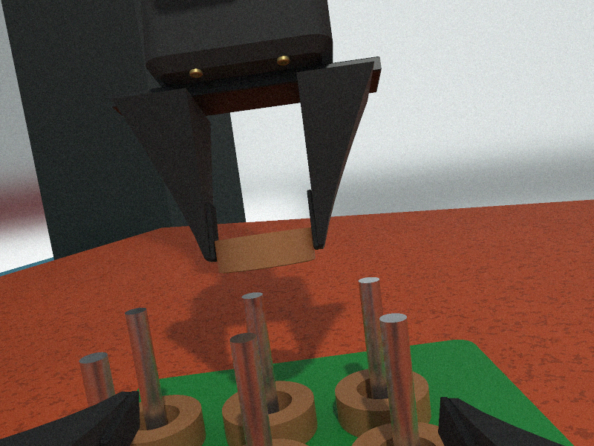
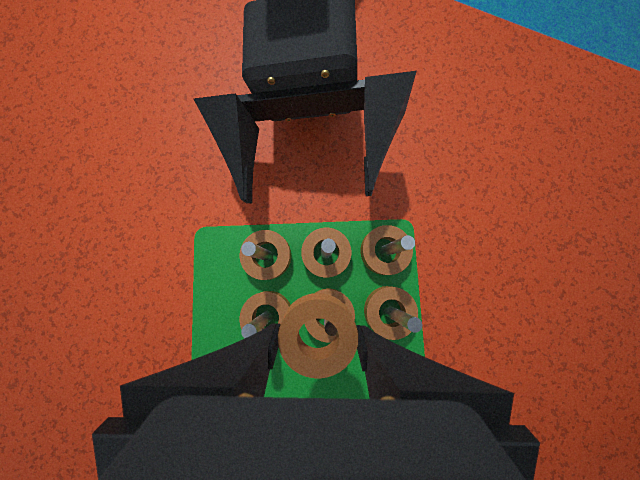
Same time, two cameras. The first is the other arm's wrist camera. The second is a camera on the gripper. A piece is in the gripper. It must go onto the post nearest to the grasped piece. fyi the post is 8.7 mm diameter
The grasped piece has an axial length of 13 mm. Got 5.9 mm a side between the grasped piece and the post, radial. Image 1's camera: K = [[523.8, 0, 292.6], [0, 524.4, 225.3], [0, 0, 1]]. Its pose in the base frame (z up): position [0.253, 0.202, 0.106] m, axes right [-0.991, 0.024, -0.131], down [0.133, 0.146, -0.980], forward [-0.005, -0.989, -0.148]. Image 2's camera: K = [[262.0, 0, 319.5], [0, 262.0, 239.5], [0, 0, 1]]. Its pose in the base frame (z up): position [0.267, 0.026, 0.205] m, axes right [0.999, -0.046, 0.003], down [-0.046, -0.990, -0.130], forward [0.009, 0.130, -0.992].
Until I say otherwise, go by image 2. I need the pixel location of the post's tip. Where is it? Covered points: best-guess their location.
(332, 328)
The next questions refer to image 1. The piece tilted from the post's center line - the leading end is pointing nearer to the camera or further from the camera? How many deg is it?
Nearer, 10 degrees
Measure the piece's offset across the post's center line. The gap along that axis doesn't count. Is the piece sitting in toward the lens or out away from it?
in
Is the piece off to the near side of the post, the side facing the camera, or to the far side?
near
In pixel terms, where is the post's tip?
(252, 295)
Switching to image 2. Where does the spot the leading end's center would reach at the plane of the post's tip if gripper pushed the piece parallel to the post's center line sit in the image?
(318, 324)
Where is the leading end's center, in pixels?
(317, 329)
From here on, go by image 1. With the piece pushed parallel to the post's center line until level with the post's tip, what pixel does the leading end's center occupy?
(271, 294)
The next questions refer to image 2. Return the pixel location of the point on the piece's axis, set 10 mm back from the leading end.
(318, 336)
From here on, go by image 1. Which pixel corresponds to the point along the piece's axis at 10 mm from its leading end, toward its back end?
(264, 241)
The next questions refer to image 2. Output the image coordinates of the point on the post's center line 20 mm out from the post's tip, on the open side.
(334, 336)
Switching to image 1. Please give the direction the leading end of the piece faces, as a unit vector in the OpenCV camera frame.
[0.14, 0.99, -0.02]
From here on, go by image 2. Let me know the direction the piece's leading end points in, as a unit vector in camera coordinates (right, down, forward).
[-0.02, -0.04, 1.00]
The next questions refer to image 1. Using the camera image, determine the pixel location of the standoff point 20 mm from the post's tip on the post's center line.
(245, 247)
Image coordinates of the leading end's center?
(267, 265)
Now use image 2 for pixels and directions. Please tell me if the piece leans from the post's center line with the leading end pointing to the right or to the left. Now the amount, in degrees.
Left, 1 degree
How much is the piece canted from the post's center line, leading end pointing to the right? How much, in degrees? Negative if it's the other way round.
-1
